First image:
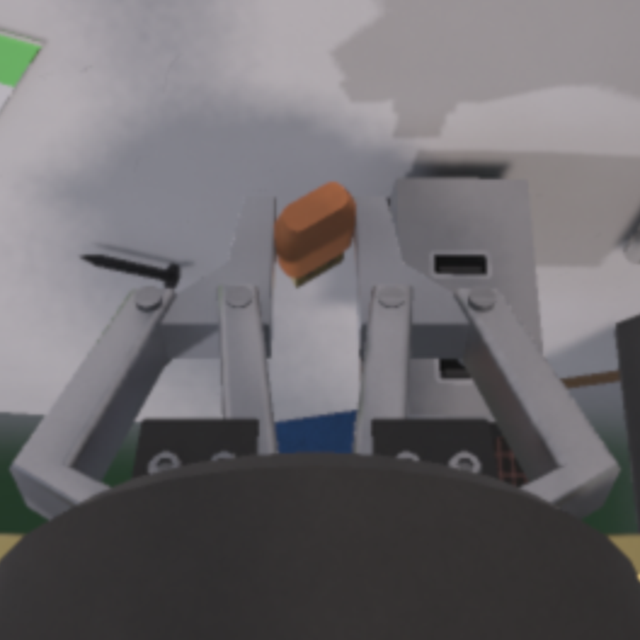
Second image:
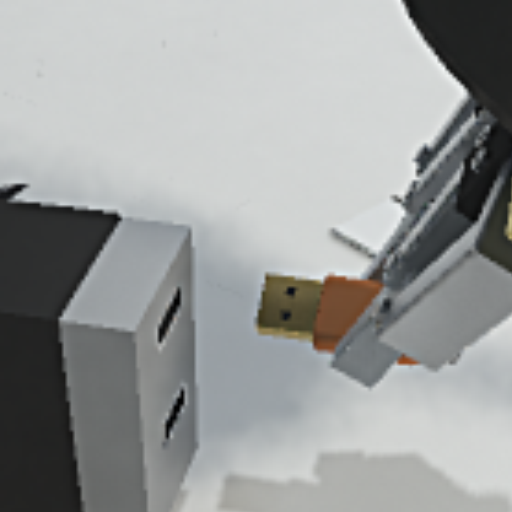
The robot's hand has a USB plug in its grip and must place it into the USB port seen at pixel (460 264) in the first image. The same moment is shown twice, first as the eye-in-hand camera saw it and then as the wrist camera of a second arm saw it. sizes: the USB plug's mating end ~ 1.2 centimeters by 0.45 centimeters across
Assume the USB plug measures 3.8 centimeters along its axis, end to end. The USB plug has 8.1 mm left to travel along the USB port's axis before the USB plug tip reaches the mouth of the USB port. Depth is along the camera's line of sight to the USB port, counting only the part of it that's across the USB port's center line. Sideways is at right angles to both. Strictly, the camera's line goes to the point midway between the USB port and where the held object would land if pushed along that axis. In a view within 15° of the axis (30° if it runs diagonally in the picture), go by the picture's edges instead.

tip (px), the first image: (315, 266)
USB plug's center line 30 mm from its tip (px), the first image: (315, 220)
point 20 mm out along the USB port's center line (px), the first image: (480, 237)
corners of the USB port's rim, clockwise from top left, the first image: (433, 254), (486, 255), (487, 274), (434, 274)
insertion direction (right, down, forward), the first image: [-0.04, 0.33, 0.94]
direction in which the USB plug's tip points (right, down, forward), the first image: [0.00, 0.33, 0.94]
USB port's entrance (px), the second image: (174, 415)
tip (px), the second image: (261, 303)
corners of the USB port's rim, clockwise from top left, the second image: (183, 385), (184, 403), (164, 446), (163, 427)
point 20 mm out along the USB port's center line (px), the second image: (277, 433)
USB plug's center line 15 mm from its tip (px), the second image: (334, 314)
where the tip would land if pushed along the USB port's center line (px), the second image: (223, 297)
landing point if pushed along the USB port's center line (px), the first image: (313, 276)
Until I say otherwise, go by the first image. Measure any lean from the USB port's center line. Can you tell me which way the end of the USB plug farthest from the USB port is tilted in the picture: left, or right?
Left
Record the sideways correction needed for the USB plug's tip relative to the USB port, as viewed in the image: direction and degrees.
Left, 2°
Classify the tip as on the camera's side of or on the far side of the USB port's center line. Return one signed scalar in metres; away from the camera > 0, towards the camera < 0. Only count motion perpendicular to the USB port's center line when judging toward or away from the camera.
-0.0165
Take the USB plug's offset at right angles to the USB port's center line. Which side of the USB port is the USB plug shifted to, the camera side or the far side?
The camera side, 16.5 mm.
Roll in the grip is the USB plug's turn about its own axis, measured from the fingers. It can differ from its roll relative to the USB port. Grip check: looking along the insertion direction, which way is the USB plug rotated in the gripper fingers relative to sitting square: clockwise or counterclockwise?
Counterclockwise
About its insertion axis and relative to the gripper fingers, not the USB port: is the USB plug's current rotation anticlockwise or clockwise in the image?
anticlockwise
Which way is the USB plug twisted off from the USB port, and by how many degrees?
Counterclockwise, 31°
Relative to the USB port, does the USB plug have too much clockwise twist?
No.
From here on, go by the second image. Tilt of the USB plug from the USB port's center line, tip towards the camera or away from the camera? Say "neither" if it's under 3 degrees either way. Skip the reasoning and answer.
neither
